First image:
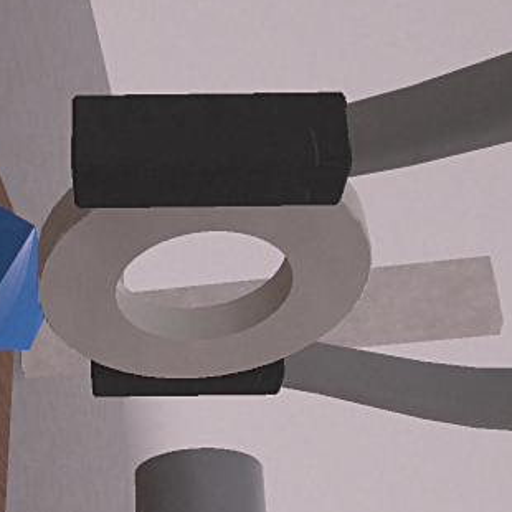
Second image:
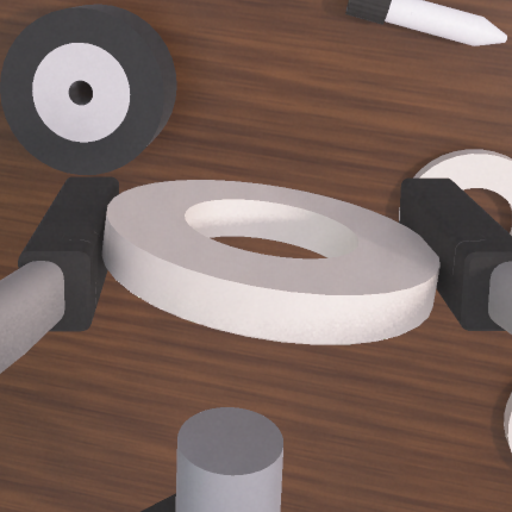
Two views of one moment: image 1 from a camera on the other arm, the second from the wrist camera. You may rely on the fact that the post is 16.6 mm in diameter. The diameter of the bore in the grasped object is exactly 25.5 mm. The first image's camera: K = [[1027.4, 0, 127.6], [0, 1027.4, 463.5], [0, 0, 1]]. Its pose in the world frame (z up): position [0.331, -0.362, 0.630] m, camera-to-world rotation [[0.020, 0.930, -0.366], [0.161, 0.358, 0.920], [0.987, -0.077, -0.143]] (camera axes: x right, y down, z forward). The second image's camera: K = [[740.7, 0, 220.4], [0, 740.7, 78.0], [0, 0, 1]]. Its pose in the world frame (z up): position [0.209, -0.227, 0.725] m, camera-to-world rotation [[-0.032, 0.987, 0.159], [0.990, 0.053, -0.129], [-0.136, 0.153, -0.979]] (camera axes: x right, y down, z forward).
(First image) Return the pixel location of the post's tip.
(198, 472)
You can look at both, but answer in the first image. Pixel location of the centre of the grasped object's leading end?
(204, 290)
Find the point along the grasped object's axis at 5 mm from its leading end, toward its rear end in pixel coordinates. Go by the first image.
(201, 262)
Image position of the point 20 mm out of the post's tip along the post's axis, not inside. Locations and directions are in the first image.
(192, 335)
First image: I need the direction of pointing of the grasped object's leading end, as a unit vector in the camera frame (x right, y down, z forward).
[0.06, 0.89, -0.46]
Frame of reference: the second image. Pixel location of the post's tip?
(230, 438)
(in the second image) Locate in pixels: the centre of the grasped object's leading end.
(265, 266)
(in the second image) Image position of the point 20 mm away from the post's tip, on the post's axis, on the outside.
(235, 319)
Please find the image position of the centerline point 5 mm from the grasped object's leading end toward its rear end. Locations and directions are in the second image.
(270, 233)
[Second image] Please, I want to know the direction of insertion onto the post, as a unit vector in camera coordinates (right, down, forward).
[-0.03, 0.99, 0.16]
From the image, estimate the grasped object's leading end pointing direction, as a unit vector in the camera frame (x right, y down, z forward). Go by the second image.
[-0.13, 0.98, 0.11]
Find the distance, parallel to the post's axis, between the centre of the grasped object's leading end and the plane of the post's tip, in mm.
29.6 mm
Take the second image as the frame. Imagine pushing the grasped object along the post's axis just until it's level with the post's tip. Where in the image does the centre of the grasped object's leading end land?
(257, 449)
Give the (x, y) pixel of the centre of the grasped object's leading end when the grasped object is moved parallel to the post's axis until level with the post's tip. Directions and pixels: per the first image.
(214, 482)
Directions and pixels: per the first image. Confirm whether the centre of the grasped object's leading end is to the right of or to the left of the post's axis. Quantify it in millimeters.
2.0 mm right
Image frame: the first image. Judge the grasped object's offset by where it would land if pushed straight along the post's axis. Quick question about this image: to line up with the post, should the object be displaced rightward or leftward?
It should be displaced leftward.
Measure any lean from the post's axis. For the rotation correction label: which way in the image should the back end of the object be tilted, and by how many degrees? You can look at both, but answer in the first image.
Right, 3°
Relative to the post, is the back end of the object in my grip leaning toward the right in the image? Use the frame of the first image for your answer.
No
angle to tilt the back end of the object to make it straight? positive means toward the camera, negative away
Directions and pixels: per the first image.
+6°
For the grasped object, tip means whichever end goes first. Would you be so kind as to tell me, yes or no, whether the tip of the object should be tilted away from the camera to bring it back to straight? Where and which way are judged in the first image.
Yes
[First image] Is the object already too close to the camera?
No
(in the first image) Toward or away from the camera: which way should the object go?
Toward the camera
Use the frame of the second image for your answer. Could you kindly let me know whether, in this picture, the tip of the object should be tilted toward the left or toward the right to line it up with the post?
The tip should be tilted toward the right.
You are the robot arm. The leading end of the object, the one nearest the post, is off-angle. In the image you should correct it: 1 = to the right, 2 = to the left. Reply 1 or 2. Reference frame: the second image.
1
